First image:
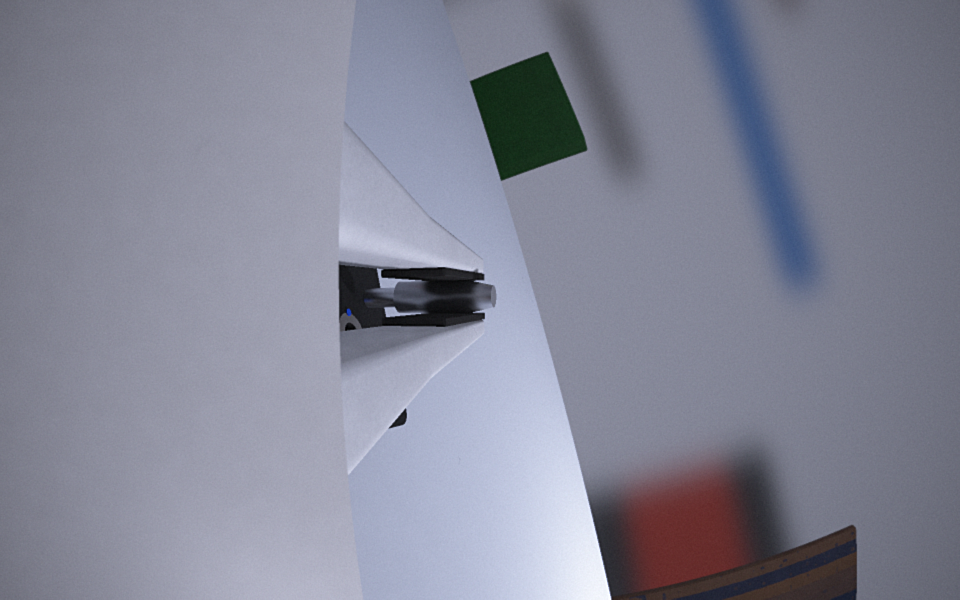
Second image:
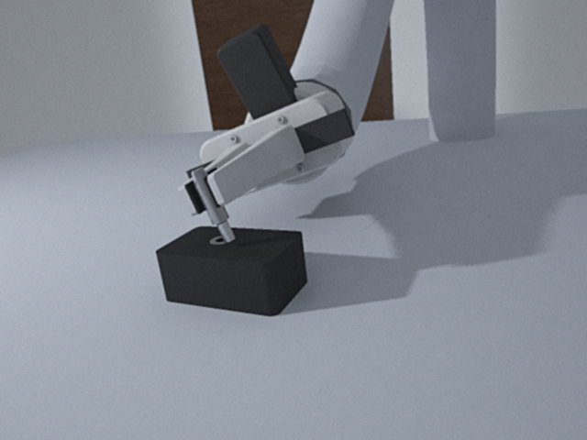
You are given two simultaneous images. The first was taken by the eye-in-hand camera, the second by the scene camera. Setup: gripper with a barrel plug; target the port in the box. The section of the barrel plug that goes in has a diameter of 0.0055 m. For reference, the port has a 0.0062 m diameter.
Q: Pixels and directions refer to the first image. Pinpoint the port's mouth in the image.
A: (351, 333)
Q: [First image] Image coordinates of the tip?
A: (366, 297)
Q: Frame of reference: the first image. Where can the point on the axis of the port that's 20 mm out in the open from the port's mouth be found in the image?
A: (415, 312)
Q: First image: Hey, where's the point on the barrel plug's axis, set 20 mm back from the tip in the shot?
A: (430, 297)
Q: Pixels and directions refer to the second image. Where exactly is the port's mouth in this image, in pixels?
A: (221, 240)
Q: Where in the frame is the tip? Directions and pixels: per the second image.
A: (230, 241)
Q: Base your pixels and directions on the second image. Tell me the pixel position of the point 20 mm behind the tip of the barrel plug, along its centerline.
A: (213, 203)
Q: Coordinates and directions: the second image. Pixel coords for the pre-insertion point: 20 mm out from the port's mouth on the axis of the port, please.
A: (214, 202)
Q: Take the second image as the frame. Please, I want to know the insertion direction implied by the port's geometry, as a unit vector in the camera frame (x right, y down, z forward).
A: [0.11, 0.94, 0.32]
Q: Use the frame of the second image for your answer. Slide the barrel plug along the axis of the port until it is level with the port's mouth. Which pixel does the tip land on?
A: (231, 246)
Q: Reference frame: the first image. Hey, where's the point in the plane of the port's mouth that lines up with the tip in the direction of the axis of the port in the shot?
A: (359, 300)
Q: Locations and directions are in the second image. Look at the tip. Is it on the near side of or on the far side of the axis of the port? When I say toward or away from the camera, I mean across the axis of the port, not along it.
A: near side
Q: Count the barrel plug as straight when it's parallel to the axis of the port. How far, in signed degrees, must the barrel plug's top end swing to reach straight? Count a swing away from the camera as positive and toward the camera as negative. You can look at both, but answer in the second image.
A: -7.1°
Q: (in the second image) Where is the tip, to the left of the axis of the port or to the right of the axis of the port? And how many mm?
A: 4.3 mm right
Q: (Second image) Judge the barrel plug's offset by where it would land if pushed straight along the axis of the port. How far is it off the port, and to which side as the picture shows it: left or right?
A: 4.3 mm to the right
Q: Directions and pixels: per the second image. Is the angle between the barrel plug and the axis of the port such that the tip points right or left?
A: right
